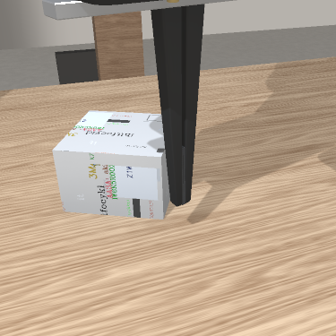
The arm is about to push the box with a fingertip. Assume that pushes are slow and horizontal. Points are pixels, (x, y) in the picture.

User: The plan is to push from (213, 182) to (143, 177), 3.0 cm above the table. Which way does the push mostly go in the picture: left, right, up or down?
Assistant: left

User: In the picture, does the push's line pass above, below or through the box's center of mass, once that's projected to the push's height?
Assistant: Below it

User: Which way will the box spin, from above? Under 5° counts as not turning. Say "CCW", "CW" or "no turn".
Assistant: CW
